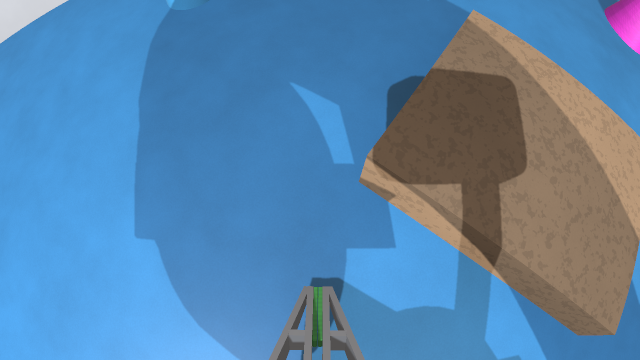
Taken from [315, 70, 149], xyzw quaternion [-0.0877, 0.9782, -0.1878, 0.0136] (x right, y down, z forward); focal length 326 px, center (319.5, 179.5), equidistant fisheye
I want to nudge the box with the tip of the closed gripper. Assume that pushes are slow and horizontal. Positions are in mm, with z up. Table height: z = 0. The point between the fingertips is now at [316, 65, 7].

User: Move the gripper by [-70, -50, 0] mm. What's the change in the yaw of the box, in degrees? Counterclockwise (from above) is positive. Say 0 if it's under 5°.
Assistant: 0

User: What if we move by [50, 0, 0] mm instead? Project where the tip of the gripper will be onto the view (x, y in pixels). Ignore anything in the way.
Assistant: [208, 266]

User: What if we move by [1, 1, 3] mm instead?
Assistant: [314, 291]

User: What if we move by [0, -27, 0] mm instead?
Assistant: [328, 231]

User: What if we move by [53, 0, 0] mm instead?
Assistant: [203, 265]
